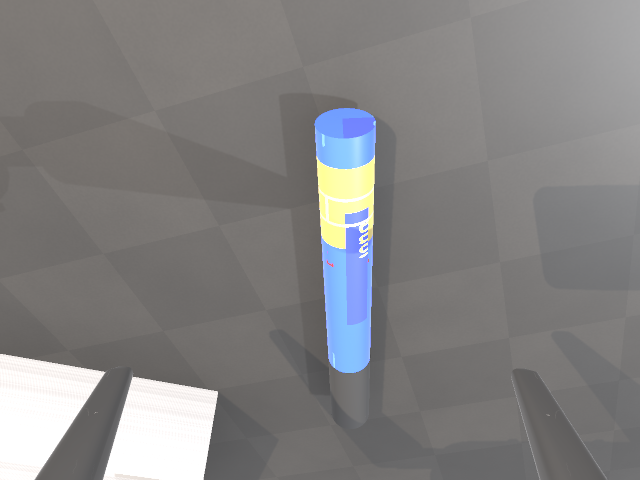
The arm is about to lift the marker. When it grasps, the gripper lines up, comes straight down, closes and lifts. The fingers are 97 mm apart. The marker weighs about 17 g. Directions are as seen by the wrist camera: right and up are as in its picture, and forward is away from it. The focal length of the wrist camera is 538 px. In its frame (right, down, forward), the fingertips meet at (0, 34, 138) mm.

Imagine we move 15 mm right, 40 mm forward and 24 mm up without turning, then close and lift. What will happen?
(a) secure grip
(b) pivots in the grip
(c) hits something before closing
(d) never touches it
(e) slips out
a

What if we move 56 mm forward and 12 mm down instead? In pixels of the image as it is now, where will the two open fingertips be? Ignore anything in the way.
(186, 367) and (456, 368)

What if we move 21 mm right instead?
(213, 370) and (592, 372)

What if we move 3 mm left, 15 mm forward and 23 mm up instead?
(138, 278) and (480, 279)

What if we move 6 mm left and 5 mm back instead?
(101, 375) and (493, 377)
